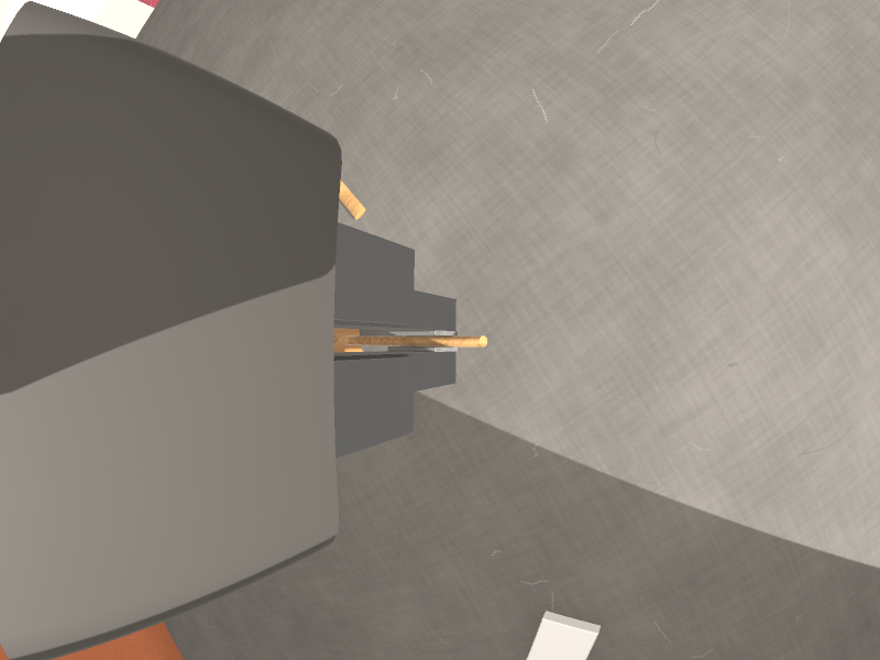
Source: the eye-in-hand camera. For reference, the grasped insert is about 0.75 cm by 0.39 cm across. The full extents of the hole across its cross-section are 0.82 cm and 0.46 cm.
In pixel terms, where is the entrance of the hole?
x=330, y=338

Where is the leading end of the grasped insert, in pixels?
x=344, y=340

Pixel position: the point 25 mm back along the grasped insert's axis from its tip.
x=393, y=340

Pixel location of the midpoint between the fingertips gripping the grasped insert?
x=434, y=341

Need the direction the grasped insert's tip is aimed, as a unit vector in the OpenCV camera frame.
[-0.88, 0.01, 0.47]

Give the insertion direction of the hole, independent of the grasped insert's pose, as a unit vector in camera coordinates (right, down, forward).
[-0.86, 0.22, 0.45]

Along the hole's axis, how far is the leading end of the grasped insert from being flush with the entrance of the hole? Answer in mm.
2 mm

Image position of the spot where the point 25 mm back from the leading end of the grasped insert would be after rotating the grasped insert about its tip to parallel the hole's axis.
x=392, y=326

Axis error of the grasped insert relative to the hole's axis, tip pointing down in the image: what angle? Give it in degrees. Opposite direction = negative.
-12

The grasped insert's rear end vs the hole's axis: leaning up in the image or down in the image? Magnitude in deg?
12° down

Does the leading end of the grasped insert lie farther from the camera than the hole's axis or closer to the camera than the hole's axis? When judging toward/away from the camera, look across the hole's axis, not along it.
farther

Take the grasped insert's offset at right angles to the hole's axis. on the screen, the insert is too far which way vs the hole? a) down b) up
a

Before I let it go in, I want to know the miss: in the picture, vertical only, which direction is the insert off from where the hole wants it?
Down

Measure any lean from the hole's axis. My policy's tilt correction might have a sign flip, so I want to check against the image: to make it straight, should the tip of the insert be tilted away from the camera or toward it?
The tip should be tilted toward the camera.

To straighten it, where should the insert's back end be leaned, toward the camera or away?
It should be leaned away from the camera.
